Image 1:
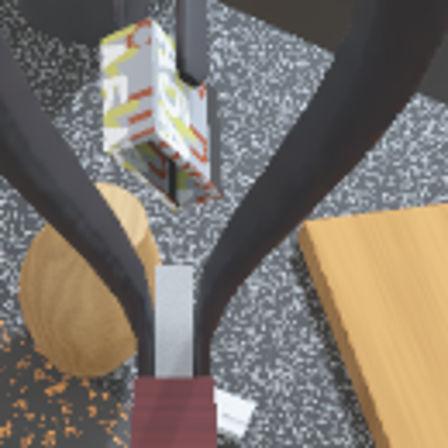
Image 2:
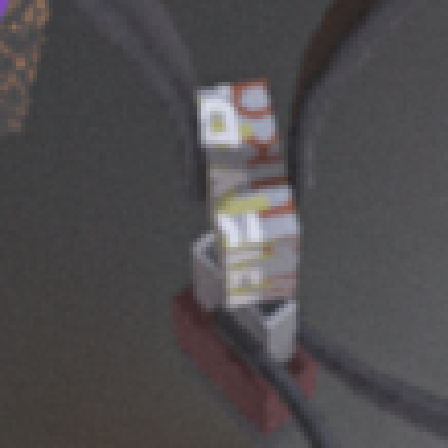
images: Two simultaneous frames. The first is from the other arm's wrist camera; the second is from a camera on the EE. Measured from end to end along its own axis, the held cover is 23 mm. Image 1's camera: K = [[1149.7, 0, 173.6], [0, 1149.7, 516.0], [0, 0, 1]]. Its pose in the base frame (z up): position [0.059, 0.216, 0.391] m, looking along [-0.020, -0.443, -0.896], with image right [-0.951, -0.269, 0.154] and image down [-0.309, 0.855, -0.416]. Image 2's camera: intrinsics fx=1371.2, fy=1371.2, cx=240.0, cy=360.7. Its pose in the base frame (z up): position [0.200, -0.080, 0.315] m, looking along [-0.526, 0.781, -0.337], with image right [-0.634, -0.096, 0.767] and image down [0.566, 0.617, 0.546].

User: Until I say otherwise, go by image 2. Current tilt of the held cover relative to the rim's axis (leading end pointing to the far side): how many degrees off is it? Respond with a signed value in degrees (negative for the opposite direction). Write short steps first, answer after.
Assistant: Leading end at (245, 229)
20 mm back along its center line: (245, 171)
If it were straight, that would be at (245, 165)
The difference has a component of 5.7 px to the near side
At about 6.2 px/mm, that's 5.7 / 6.2 = 0.9 mm
Its back end leans asin(0.9 / 20) = 3° that way, so its leading end points to the far side
Answer: 3
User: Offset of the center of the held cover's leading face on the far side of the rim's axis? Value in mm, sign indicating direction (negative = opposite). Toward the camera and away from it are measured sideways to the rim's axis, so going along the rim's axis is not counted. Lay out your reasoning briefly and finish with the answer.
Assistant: Image 2: leading end at (245, 229), rim at (244, 276)
Image 1: leading end at (165, 175), rim at (174, 295)
Let g be the gap along the axis, d the offset away from image 2's camera, and s the offset to the right in image 2
s ≈ 0.3 mm
In image 2 it looks 7.3 mm out along the axis: 0.42 g + 0.91 d = 7.3
In image 1 it looks 21.1 mm out along the axis: 0.87 g - 0.37 d + 0.32 s = 21.1
Solving: g = 23.0 mm, d = -2.6 mm
Answer: -2.6
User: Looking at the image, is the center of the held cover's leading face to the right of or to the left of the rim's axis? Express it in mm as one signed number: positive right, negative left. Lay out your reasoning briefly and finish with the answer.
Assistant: Leading end at (245, 229), rim at (244, 276)
Gap along the axis ≈ 23.0 mm
Pushed straight on, it lands at (246, 290)
Its miss has a component of 2.0 px right
Scale that way ≈ 5.83 px/mm
Offset = 2.0 / 5.83 = 0.3 mm
Answer: 0.3
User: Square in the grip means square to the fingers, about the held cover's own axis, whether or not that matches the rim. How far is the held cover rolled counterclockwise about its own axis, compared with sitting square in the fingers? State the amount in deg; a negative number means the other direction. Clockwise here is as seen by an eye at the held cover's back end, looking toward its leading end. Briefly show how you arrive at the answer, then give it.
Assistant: Across its leading end, its midline runs from (213, 235) to (278, 223)
Square in the fingers, that would run from (212, 230) to (279, 229)
So it's rolled about 11° counterclockwise
Answer: 11
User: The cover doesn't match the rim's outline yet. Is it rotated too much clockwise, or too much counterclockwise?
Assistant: It's rotated too much clockwise.
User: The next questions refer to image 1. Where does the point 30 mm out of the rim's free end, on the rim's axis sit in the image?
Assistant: (174, 149)
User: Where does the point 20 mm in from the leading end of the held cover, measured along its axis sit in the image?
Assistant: (162, 80)
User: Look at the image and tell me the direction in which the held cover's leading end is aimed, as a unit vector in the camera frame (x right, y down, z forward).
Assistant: [0.03, 0.96, -0.29]
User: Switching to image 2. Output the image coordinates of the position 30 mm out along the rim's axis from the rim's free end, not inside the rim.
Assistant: (243, 193)
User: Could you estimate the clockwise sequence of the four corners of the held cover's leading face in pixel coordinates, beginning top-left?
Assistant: (198, 166), (262, 154), (294, 295), (228, 307)
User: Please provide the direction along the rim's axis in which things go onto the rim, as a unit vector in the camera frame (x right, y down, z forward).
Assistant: [0.01, 0.37, 0.93]
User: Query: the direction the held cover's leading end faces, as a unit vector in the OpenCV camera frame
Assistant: [0.01, 0.32, 0.95]
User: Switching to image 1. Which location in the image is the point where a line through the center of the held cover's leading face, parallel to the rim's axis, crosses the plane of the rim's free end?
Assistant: (165, 289)
